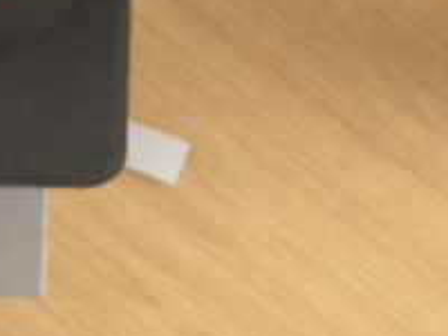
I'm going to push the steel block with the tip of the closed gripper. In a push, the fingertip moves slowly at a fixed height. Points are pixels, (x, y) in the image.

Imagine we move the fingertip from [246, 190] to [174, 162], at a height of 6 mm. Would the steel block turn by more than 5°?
No
